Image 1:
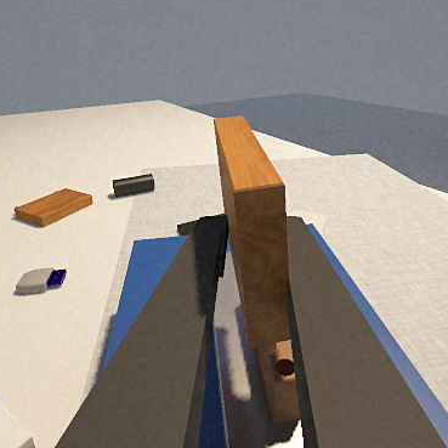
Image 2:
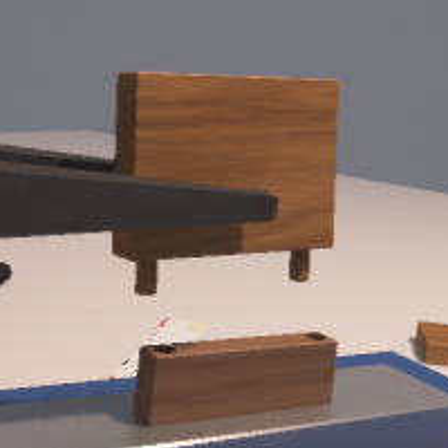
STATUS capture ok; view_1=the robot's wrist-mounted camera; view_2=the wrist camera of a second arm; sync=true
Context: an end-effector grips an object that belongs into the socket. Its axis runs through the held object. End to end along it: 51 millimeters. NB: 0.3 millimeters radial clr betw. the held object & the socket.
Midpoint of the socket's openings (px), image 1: (268, 312)
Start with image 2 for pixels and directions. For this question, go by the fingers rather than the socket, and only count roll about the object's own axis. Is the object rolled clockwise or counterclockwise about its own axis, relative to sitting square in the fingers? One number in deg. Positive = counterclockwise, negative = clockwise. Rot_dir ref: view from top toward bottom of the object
+10
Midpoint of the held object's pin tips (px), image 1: (253, 290)
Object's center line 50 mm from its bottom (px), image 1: (239, 146)
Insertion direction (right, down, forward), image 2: [-0.11, 0.99, 0.05]
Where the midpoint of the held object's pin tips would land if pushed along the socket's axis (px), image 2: (220, 336)
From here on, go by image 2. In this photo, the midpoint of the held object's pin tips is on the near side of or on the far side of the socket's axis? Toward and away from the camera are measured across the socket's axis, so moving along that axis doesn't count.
Far side
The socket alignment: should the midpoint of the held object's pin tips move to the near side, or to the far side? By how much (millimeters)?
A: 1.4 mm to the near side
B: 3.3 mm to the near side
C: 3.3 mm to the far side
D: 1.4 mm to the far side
B
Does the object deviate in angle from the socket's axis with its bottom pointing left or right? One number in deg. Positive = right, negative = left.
+5
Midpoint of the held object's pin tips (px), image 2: (226, 287)
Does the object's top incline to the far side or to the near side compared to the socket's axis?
Far side
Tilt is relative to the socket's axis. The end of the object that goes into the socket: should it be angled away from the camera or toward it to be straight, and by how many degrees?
Away from the camera, 3°
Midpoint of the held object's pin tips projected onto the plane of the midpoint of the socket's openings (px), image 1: (252, 320)
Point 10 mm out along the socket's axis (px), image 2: (247, 301)
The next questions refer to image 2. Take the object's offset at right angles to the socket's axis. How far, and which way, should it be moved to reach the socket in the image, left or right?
5.6 mm right
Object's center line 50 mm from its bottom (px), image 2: (232, 81)
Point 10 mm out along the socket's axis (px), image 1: (268, 288)
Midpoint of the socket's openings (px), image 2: (243, 342)
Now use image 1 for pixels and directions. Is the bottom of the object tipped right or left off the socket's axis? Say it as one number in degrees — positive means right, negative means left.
+4
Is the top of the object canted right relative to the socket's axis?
No
